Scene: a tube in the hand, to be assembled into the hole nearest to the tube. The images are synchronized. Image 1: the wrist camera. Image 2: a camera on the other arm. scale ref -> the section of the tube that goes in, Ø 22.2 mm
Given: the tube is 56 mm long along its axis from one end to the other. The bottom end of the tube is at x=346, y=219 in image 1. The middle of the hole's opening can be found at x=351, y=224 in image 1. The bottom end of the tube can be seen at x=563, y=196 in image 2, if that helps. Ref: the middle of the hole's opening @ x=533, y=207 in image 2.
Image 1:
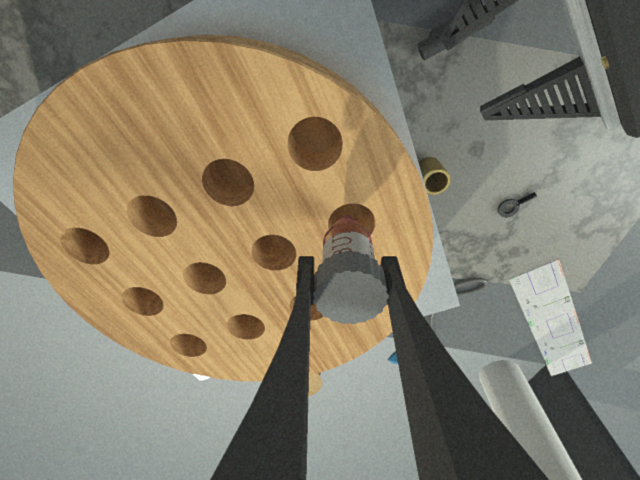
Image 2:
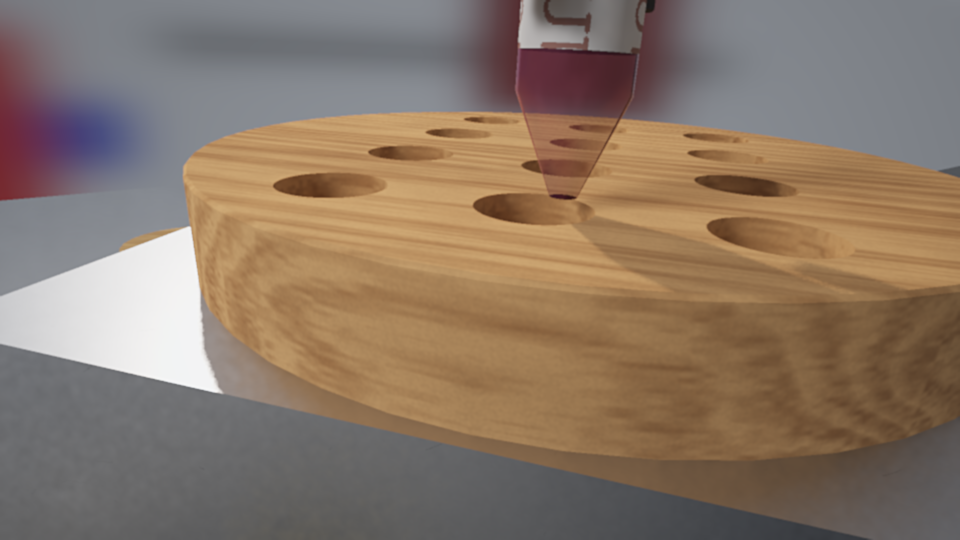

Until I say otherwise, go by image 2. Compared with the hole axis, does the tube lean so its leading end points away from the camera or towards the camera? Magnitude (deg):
towards, 2°
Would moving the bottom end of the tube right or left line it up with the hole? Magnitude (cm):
left, 0.57 cm
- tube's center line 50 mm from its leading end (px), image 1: x=349, y=288
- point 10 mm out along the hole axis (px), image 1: x=353, y=235
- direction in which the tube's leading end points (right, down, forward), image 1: [0.03, -0.58, 0.81]
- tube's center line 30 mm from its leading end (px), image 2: x=579, y=36
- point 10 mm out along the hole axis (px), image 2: x=537, y=158
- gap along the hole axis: 0.26 cm
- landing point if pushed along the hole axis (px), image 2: x=561, y=209
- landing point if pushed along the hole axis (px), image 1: x=345, y=216
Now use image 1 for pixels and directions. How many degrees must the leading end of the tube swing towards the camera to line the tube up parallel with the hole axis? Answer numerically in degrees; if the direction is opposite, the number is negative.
-1
